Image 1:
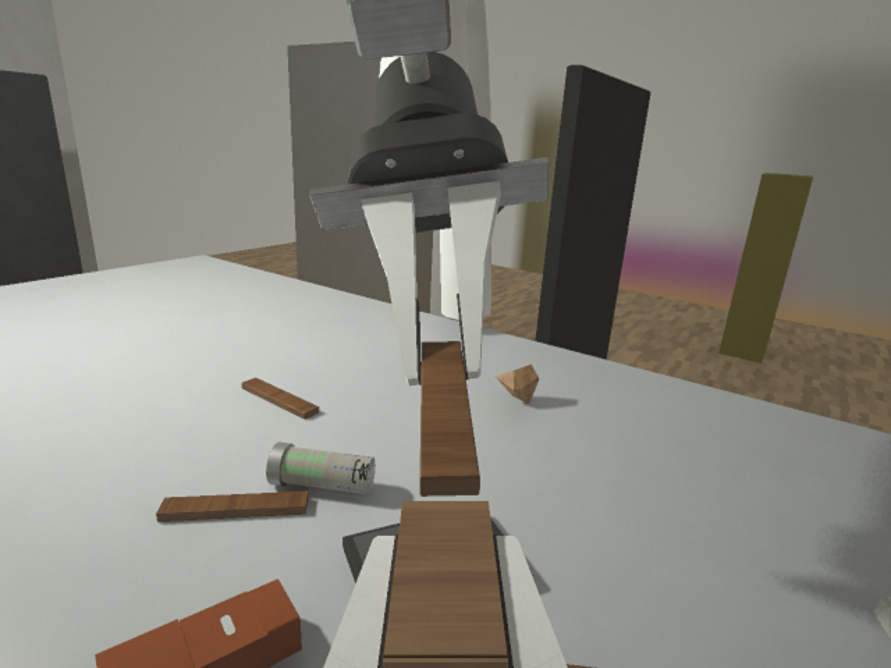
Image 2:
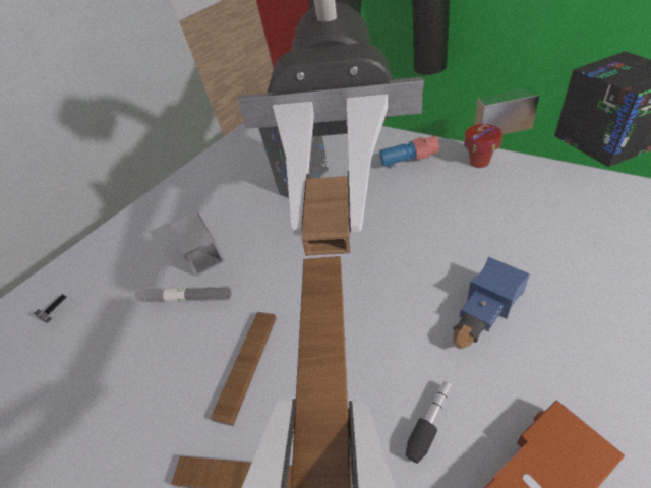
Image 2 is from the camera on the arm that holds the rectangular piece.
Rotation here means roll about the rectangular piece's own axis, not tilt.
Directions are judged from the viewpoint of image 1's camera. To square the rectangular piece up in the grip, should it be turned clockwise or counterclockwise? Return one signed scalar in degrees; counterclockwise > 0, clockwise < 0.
7

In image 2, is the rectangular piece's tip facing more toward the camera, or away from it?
Away
